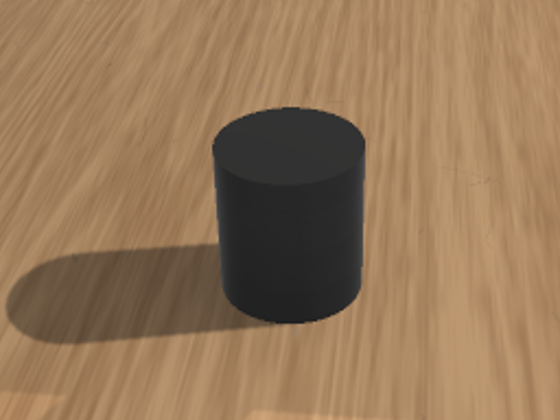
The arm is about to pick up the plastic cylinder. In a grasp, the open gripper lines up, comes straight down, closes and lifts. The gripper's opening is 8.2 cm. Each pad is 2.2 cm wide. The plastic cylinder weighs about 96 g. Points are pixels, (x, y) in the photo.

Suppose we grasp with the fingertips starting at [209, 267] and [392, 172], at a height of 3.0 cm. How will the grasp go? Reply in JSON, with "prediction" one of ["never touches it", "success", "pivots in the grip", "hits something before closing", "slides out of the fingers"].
{"prediction": "success"}
